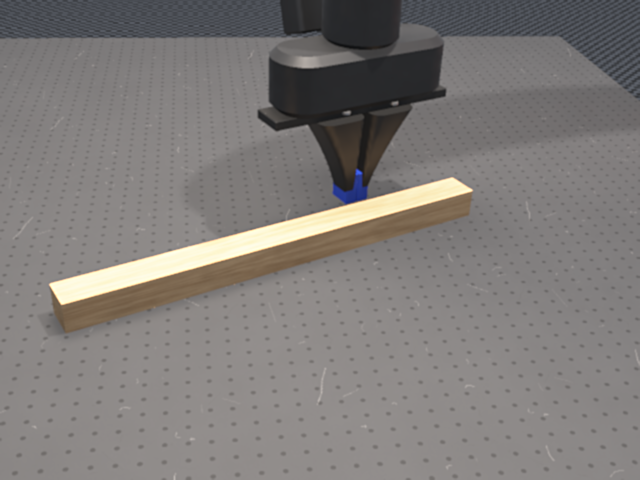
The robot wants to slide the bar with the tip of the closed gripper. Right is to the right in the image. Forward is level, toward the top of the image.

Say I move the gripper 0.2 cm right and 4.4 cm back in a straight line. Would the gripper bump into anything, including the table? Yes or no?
Yes
